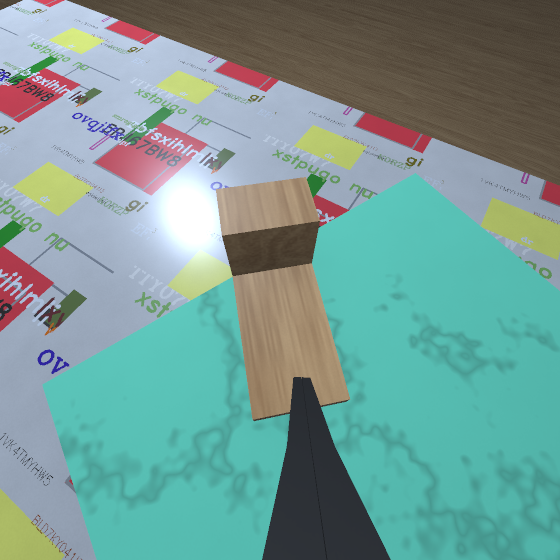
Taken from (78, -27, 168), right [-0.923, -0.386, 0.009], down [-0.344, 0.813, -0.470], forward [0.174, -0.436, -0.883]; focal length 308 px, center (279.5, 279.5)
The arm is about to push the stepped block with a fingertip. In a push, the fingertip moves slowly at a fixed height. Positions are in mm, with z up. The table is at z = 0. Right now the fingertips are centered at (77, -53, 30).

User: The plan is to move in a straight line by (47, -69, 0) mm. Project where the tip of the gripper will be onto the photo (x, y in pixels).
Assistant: (265, 229)

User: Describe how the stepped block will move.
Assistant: It slides along with almost no turn.
